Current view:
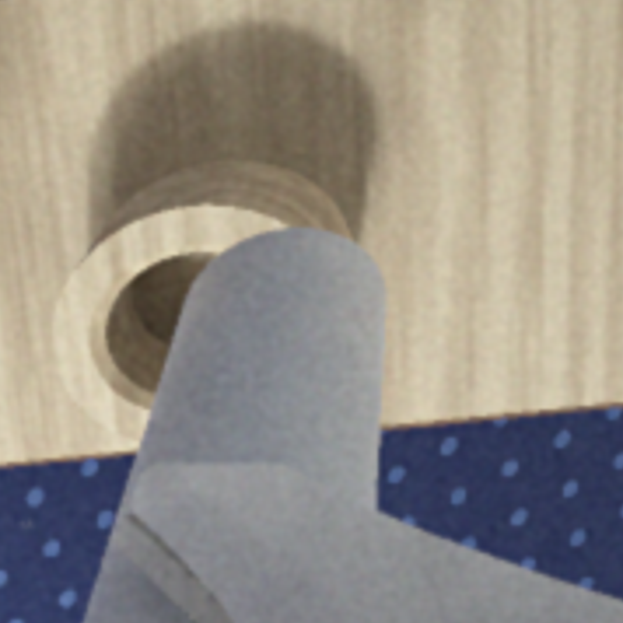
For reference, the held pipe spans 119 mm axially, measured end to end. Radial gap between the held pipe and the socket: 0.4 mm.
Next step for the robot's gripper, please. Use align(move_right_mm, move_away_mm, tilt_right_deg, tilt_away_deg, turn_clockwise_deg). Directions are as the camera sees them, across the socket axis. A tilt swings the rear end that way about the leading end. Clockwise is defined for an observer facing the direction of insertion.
align(-7.8, 11.5, -3, -3, 0)
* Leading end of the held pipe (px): [281, 311]
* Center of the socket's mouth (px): [188, 331]
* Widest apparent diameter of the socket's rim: 178 px
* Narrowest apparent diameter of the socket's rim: 145 px
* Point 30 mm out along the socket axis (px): [147, 421]
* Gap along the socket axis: 22.7 mm
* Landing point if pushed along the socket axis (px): [301, 249]
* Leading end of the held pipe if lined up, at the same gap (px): [158, 397]
